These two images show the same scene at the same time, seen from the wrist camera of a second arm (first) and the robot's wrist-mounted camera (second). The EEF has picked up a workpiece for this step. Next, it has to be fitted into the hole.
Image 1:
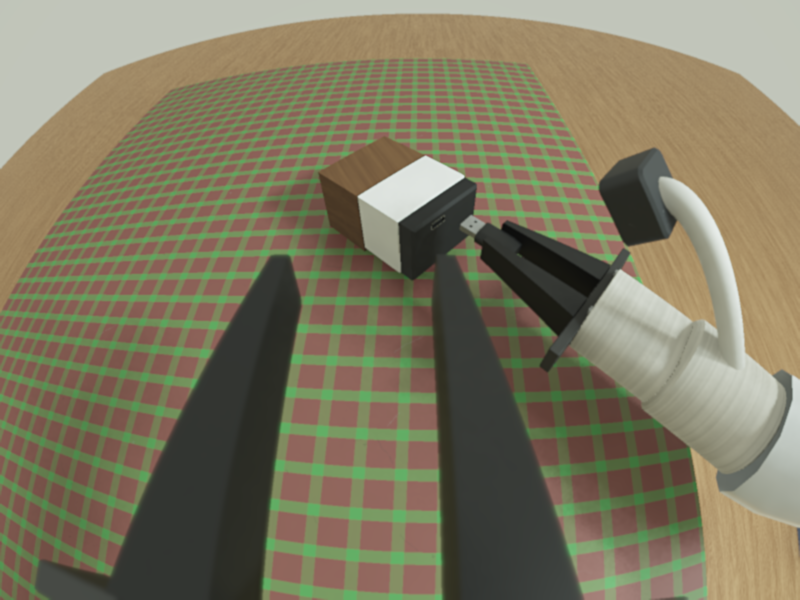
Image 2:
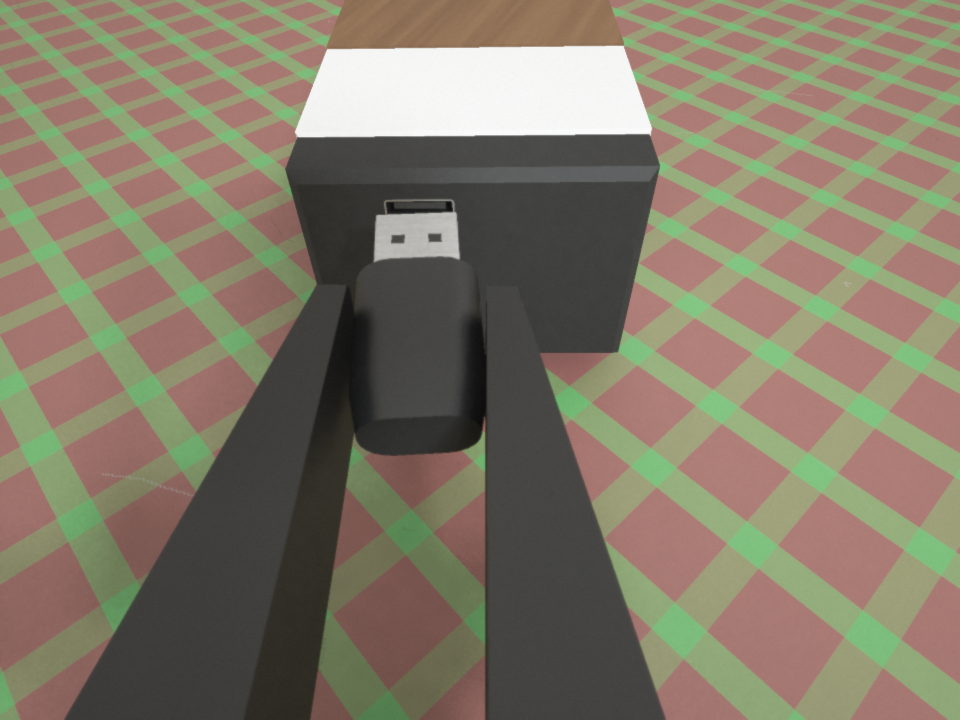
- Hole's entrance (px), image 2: (419, 212)
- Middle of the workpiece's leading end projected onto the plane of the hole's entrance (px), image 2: (425, 154)
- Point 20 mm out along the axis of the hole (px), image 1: (461, 237)
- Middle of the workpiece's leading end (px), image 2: (417, 224)
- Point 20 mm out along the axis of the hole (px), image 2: (411, 283)
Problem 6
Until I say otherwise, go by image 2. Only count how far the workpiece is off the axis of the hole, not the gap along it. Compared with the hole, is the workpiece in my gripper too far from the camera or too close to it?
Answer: It's too close to the camera.
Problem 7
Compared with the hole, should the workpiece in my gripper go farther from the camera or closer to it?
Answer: It should go farther from the camera.
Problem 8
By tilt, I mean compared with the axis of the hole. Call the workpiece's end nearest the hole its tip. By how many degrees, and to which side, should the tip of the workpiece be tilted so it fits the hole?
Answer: 5° to the right
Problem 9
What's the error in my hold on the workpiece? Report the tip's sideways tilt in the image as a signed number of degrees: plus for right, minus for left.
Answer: -5°
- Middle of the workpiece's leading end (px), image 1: (465, 222)
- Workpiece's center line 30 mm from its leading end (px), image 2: (418, 386)
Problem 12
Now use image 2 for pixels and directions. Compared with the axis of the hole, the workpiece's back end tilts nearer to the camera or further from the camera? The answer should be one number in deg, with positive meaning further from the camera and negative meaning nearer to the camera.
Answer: 3
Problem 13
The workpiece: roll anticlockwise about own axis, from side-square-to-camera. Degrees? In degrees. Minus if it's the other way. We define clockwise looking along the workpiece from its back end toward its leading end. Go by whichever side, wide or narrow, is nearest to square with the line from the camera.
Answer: 4
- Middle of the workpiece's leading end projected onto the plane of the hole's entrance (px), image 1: (440, 207)
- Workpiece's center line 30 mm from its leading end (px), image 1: (505, 247)
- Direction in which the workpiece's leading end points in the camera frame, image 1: [-0.76, -0.55, 0.35]
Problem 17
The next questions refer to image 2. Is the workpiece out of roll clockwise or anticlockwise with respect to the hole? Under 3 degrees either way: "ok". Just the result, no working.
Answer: ok
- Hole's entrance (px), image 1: (438, 222)
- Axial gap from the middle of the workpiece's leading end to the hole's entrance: 19.9 mm
